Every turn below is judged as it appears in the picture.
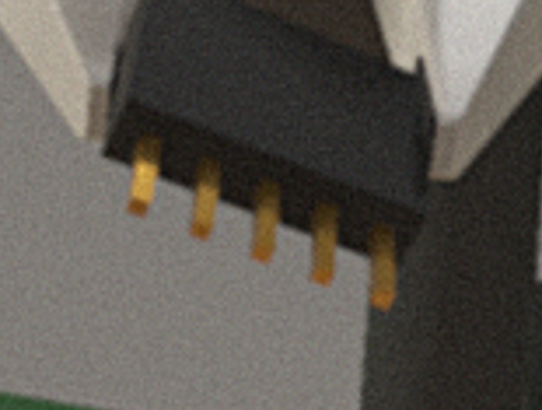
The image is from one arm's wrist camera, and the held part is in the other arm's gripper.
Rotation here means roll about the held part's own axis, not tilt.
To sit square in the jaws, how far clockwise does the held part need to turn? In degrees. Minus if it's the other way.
-18

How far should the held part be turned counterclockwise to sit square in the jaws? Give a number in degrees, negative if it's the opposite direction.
18
